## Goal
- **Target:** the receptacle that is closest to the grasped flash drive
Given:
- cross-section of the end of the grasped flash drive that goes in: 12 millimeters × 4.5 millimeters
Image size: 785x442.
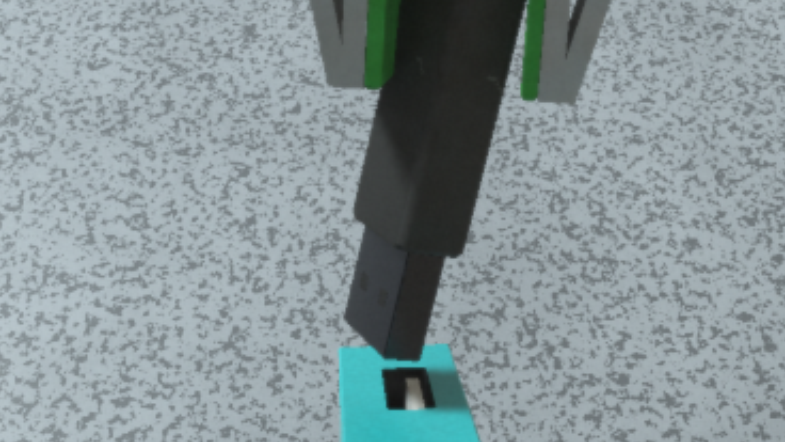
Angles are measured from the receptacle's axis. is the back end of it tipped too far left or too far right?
right
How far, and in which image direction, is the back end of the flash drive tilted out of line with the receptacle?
13.6° to the right
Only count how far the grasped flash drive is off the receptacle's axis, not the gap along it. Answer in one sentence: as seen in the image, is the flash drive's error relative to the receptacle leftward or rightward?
Its error is leftward.
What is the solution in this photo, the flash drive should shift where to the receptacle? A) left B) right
B
